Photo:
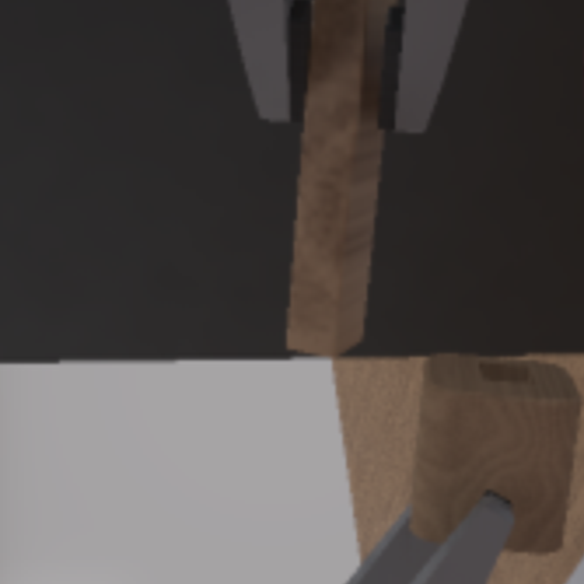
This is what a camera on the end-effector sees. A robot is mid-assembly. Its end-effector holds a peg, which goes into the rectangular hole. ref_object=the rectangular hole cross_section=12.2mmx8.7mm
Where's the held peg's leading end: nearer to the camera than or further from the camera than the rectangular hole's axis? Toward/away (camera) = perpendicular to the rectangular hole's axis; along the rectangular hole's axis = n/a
Nearer
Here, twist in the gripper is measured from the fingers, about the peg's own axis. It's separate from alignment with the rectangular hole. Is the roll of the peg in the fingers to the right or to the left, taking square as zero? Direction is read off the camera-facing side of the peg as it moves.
Left
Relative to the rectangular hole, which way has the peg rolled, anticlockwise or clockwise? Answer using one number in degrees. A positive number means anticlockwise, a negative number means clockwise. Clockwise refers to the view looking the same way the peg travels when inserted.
-18
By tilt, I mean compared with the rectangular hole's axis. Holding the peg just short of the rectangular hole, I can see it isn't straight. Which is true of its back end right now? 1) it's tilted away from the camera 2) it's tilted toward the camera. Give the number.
2
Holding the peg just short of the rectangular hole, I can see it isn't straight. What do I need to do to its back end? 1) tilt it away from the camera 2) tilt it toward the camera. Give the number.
1
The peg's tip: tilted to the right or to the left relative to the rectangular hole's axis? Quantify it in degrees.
Left, 2°
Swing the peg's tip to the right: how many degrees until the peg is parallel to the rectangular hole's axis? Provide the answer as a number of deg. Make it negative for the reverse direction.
+2
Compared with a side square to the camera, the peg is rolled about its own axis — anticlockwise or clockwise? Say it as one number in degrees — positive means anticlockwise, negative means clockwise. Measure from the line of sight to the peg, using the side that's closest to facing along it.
-22
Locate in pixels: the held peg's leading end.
[324, 343]
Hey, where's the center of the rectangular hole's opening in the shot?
[506, 372]
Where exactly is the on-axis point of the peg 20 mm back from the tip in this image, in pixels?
[336, 212]
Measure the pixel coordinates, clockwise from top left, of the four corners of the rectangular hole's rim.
[478, 362], [529, 366], [536, 384], [482, 379]
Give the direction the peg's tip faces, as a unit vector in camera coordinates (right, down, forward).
[-0.07, 0.94, 0.33]
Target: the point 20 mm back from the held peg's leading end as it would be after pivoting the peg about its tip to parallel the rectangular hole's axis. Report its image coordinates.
[334, 210]
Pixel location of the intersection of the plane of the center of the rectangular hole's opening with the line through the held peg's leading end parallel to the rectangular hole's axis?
[321, 388]
